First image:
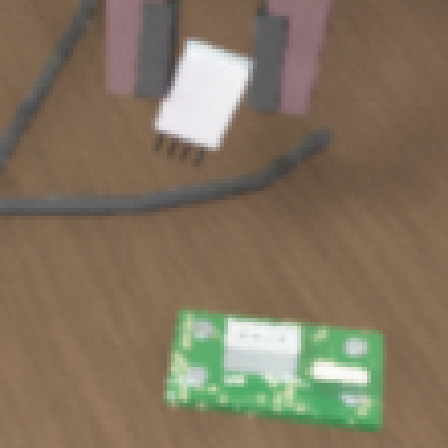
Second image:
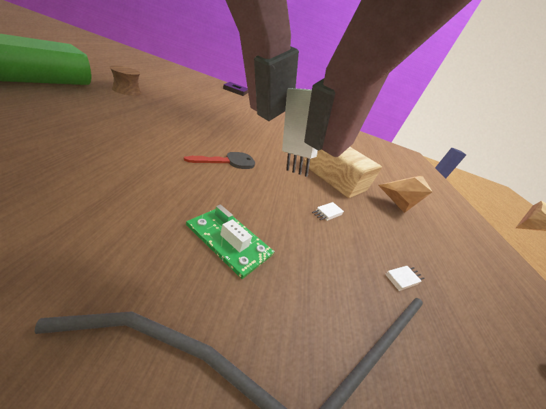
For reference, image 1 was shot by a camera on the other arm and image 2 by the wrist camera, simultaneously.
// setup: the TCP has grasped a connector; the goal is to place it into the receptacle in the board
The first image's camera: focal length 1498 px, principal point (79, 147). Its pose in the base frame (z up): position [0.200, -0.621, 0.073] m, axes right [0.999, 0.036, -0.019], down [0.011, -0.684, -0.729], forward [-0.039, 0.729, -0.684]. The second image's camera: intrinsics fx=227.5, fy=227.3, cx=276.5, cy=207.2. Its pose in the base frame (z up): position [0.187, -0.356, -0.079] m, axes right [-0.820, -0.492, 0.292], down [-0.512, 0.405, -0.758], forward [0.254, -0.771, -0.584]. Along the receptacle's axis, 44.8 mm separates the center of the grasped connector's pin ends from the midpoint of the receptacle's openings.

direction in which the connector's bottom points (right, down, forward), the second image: [-0.07, 0.88, 0.47]
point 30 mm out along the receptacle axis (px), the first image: (273, 232)
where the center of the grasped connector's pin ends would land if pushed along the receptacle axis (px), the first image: (170, 319)
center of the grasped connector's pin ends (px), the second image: (296, 173)

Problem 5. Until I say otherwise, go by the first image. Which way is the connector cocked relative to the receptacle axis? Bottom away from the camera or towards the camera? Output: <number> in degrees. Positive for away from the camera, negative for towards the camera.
0
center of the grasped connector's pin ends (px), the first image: (175, 157)
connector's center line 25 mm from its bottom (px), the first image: (219, 57)

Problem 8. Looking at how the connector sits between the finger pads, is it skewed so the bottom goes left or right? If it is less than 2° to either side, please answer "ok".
left
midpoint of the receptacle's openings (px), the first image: (263, 337)
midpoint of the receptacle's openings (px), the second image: (237, 230)

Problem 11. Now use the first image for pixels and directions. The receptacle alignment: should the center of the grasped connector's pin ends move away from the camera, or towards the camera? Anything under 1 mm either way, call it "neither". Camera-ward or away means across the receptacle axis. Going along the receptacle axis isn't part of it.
towards

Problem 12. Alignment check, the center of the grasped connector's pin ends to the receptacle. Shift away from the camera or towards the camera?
towards

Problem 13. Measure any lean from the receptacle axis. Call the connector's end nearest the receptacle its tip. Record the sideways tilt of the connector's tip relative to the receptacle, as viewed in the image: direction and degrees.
Left, 16°

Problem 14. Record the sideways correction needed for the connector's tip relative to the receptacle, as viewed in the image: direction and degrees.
Right, 16°
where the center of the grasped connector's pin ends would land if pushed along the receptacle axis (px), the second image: (262, 256)
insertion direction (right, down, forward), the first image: [0.02, 0.73, 0.68]
